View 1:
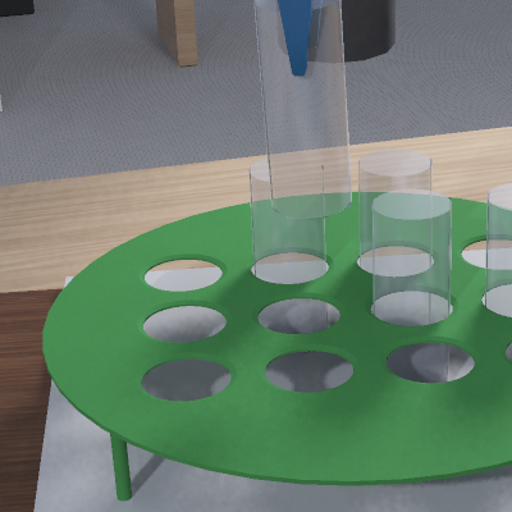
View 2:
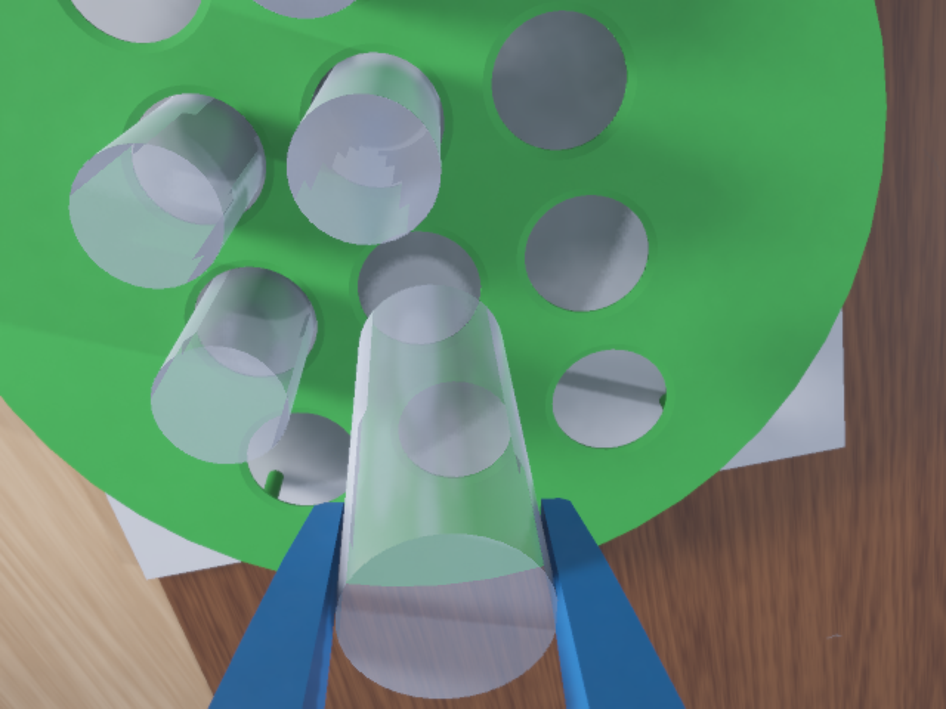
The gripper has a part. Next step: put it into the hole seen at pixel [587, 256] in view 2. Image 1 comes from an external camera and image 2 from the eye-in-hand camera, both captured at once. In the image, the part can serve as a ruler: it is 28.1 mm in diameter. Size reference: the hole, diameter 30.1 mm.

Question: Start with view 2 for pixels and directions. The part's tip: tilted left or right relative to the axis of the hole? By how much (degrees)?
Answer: left, 1.4°
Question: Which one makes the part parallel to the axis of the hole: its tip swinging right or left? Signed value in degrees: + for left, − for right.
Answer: -1.4
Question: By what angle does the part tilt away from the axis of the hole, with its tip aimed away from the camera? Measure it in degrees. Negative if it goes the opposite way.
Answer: -2.2
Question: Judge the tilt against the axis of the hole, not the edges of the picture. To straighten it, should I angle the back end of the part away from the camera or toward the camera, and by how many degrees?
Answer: Toward the camera, 2.2 degrees
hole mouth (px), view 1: [309, 367]
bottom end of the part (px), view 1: [312, 204]
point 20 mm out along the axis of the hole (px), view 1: [307, 315]
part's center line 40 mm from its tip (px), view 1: [304, 94]
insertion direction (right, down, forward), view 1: [0.02, 0.89, 0.46]
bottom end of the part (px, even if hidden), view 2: [431, 347]
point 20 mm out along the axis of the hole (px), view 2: [600, 288]
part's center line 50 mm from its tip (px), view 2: [441, 507]
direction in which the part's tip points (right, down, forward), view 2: [-0.07, -0.48, 0.88]
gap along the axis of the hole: 0.0442 m
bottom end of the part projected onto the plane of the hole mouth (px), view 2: [432, 266]
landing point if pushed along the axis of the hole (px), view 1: [315, 317]
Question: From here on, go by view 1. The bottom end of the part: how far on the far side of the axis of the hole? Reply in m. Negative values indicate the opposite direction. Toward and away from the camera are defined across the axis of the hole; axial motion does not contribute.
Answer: 0.0373
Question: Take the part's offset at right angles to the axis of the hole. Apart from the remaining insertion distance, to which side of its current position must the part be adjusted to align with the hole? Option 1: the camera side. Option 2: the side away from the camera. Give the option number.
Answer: 1
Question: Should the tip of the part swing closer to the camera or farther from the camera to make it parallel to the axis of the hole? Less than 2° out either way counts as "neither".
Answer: neither
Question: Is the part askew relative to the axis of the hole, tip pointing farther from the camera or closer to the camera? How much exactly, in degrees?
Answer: farther, 1.6°
